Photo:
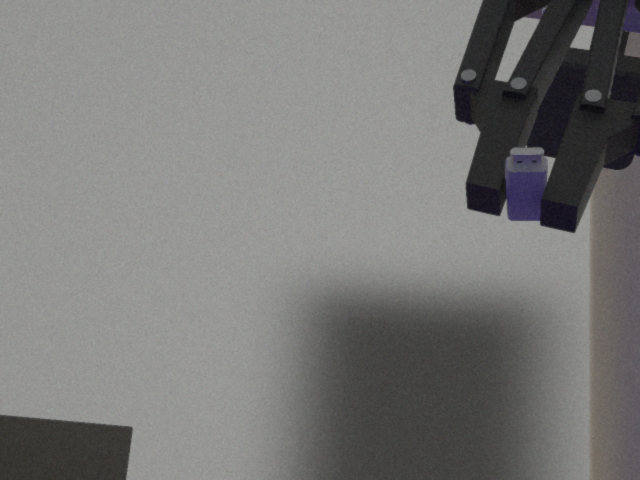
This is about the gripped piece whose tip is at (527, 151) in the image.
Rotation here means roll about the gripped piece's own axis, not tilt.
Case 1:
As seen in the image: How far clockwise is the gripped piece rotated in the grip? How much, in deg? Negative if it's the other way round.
-15
